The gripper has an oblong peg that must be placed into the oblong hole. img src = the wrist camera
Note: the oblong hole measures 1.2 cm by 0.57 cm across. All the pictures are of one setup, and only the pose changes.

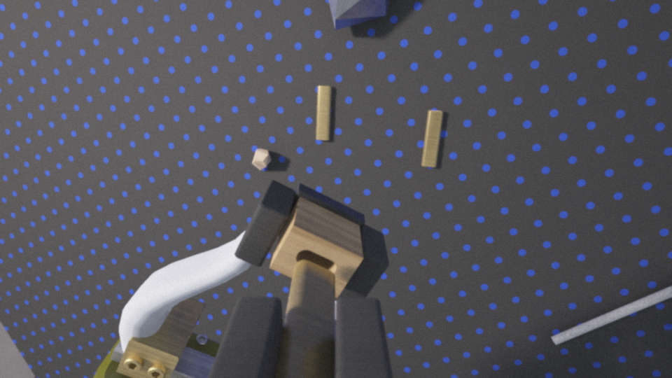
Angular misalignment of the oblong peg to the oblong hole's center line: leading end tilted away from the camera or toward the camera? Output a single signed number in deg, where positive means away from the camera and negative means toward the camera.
0

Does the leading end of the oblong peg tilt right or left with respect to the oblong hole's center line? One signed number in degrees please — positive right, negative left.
0

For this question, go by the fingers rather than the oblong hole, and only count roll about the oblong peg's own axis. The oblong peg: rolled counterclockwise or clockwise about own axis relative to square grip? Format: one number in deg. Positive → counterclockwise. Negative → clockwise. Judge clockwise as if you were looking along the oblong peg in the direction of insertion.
-28

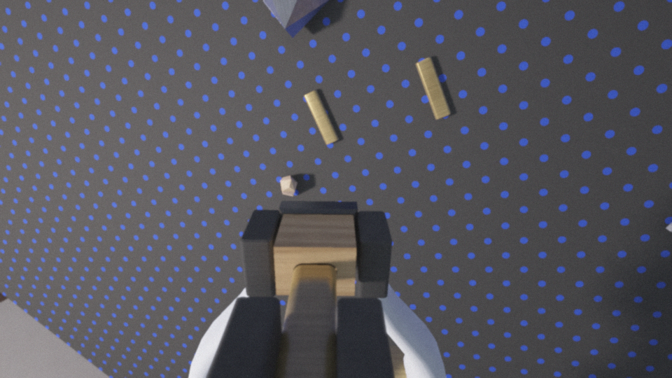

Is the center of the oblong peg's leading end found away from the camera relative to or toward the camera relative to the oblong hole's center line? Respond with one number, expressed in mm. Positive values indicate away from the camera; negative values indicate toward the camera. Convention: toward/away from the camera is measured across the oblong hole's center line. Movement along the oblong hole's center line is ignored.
0.0

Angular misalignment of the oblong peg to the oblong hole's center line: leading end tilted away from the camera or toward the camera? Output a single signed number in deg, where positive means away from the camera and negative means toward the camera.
0

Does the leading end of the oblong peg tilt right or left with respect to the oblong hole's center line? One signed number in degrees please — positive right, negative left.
0

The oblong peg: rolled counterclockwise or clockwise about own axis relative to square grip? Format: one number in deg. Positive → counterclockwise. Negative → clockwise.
0

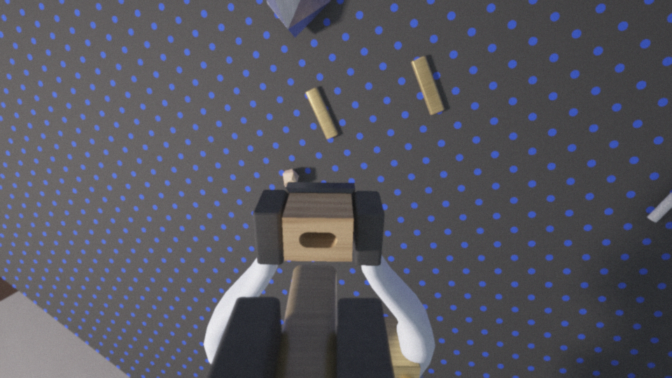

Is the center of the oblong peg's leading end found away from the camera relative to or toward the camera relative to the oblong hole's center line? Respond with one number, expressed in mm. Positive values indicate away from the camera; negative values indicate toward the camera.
0.0

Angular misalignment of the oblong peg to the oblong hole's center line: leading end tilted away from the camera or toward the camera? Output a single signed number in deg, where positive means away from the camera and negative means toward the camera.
0

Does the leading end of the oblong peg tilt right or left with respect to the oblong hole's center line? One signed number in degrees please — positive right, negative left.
0

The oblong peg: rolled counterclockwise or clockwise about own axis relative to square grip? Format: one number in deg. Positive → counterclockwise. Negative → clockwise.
0

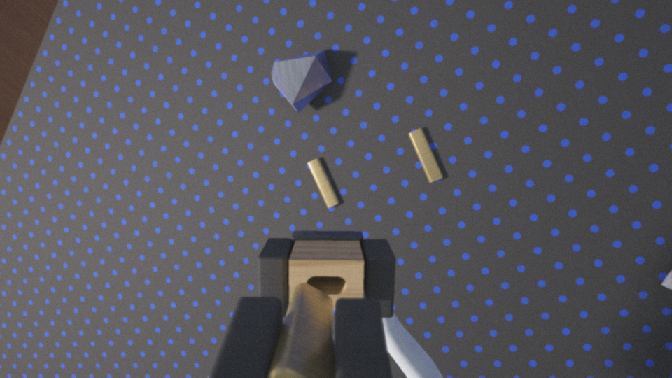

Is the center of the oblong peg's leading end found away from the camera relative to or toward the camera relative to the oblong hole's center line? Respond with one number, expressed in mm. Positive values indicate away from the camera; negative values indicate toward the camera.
+0.5

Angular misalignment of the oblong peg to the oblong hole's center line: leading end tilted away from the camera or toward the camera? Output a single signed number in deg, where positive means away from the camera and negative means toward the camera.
+6

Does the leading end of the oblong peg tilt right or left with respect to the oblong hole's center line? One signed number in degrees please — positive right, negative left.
0

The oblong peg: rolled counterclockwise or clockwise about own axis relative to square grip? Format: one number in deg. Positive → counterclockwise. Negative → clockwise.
-29

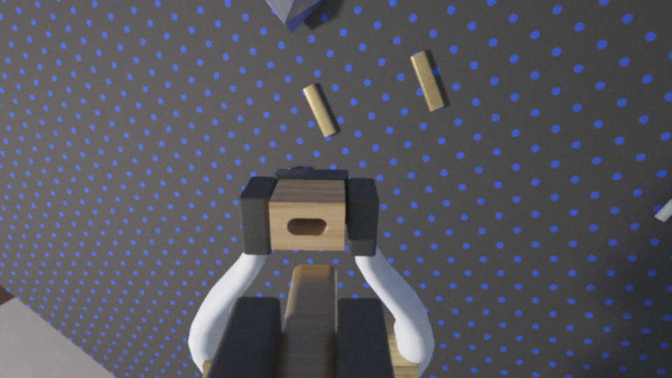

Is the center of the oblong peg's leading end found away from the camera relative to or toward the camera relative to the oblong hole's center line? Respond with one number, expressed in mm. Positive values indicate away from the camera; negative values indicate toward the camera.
+7.3

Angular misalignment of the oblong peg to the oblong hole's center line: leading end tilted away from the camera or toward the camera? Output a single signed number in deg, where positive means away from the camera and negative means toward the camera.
-1

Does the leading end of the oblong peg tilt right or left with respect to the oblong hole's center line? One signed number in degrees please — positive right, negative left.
0

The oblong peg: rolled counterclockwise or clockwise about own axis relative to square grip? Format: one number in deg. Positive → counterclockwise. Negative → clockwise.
0

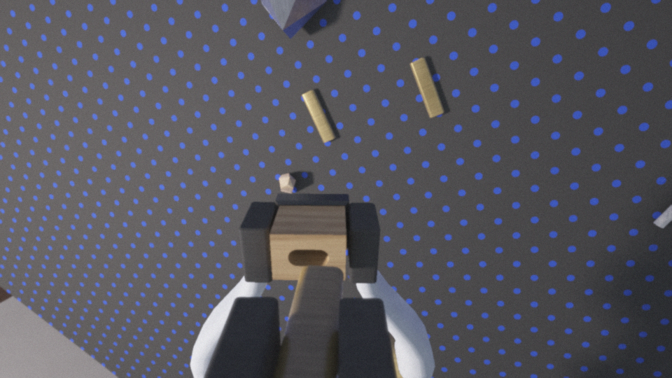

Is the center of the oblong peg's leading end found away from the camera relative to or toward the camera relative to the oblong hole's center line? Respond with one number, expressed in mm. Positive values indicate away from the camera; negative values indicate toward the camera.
-0.9

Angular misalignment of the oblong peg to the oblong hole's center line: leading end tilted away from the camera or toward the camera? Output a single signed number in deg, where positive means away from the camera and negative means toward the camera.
+1

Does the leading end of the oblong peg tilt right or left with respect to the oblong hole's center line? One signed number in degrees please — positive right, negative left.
+3

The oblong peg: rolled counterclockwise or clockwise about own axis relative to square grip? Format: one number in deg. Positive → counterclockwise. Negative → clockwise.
0

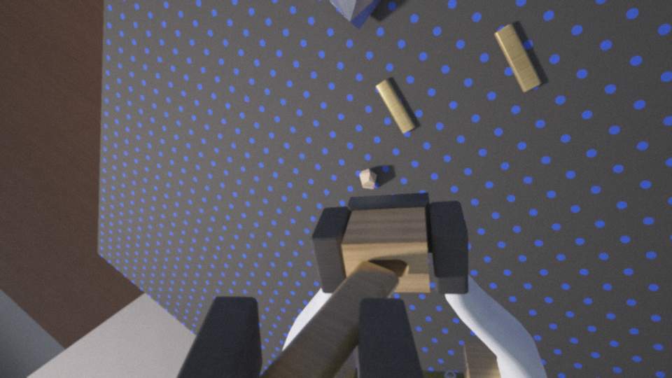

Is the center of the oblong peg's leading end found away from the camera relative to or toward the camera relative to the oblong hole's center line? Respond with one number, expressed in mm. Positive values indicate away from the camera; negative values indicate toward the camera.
0.0

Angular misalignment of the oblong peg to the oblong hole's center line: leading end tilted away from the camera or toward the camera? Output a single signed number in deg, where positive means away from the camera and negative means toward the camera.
-6

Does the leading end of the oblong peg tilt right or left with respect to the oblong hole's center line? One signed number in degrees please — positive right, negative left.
+22

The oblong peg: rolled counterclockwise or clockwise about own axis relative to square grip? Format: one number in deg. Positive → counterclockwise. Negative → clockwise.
+2

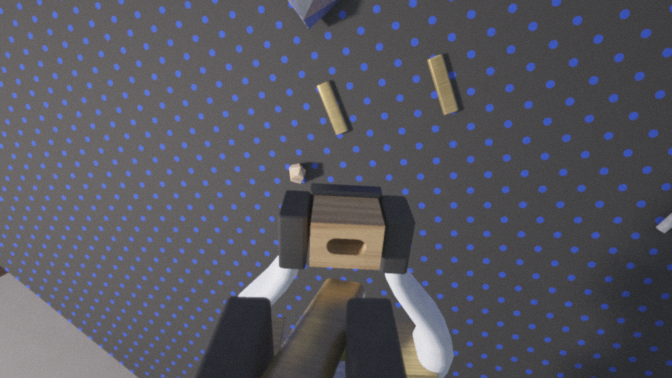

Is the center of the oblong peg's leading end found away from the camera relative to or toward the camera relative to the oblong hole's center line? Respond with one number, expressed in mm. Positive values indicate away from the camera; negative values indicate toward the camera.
+4.6

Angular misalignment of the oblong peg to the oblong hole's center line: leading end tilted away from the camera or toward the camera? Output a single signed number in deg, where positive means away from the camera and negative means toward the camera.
+14

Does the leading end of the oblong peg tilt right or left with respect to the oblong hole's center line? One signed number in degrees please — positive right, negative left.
+14

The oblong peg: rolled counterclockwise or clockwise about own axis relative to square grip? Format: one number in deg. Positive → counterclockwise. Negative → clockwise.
-3
